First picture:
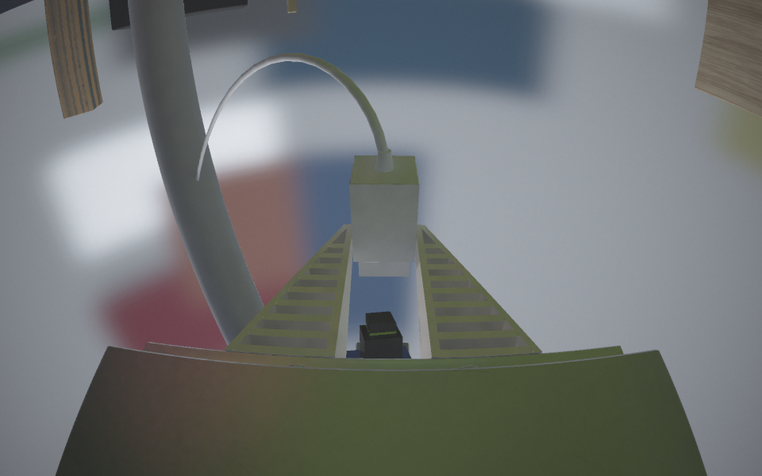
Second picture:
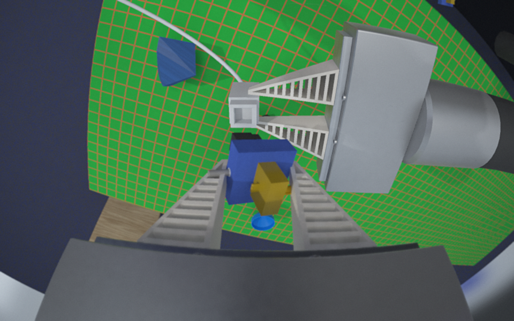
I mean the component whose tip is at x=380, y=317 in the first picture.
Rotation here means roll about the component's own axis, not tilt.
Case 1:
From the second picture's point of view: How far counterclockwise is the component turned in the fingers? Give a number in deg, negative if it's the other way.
-12
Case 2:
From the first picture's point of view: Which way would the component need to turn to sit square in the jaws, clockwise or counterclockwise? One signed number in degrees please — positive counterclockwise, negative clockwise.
-12
